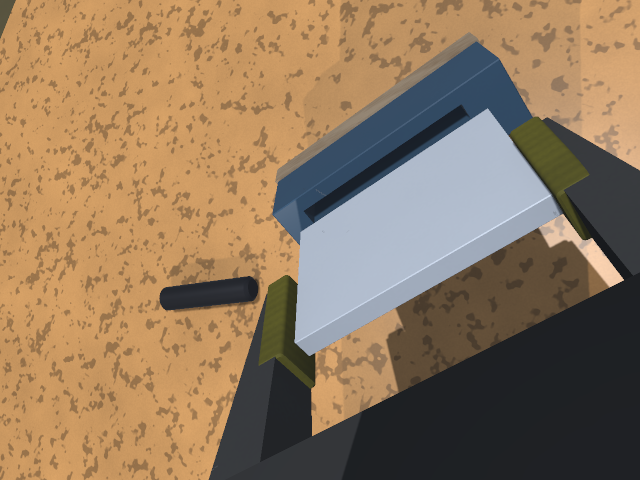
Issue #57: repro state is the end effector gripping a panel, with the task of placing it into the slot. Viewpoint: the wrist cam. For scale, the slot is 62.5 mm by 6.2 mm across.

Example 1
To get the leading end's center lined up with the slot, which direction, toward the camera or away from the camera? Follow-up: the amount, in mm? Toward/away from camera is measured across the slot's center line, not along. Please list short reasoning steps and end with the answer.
Leading end at [393, 180], slot at [383, 167]
Gap along the axis ≈ 29.4 mm
Pushed straight in, it lands at [383, 144]
Its miss has a component of 22.1 px toward the camera
Scale that way ≈ 2.85 px/mm
Offset = 22.1 / 2.85 = 7.8 mm
Answer: away, 7.8 mm

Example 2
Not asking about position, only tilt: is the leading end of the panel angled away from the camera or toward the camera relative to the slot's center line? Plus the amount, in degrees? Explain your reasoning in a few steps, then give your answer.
If it were straight, the panel would be seen about 25° from end-on
It's seen about 28° from end-on
Its rear end leans 28 - 25 = 3° away from the camera, so its leading end points toward the camera
Answer: toward, 3°

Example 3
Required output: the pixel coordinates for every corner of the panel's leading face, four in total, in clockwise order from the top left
[300, 231], [487, 108], [497, 123], [311, 243]

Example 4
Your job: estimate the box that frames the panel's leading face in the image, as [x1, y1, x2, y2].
[300, 108, 497, 243]

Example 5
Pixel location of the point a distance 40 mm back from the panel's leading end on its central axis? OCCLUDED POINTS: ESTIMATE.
[413, 264]

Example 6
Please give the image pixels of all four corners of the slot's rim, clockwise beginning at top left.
[303, 211], [461, 104], [471, 119], [314, 223]

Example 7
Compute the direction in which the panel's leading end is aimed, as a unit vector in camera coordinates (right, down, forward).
[0.00, -0.54, 0.84]

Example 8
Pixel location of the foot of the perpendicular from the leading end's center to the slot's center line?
[393, 206]
